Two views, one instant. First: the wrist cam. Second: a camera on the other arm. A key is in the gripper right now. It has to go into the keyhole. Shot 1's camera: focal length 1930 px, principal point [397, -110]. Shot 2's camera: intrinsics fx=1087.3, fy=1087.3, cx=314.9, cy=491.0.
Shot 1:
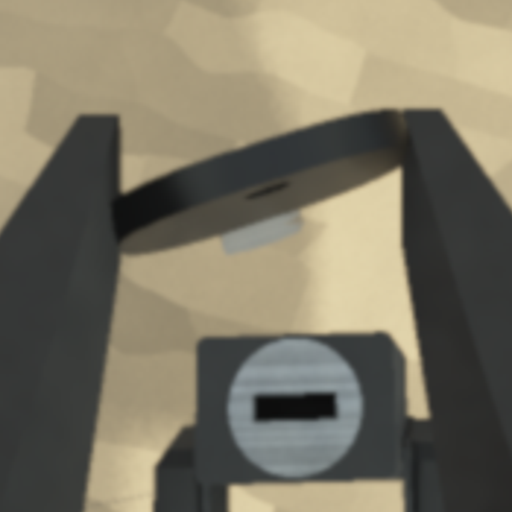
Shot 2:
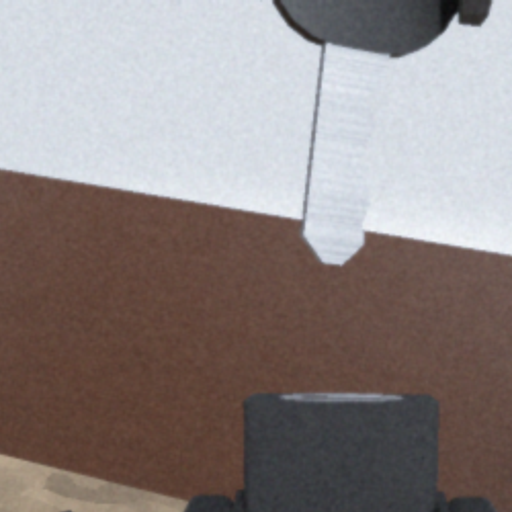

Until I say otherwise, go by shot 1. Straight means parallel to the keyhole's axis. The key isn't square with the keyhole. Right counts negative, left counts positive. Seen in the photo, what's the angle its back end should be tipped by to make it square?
7°

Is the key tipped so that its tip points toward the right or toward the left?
Its tip points toward the left.

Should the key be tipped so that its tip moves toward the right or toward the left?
Its tip should move toward the right.

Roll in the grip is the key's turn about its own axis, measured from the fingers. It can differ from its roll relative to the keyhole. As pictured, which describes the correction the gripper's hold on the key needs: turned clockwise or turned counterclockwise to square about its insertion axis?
It needs to be turned clockwise.

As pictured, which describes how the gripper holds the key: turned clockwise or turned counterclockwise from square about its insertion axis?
It's held turned counterclockwise from square.

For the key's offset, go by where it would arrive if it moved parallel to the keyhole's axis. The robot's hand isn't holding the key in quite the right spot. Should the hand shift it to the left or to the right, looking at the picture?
It should shift it to the right.

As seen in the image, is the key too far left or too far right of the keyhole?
Too far left

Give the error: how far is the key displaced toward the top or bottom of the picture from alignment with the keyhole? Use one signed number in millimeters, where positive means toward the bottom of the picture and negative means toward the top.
-16.4 mm

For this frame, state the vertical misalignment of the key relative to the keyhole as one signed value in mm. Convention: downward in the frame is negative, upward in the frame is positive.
+16.4 mm

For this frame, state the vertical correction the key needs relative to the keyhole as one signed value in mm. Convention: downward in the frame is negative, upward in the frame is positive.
-16.4 mm

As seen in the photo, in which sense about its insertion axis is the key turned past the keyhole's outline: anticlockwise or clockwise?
anticlockwise
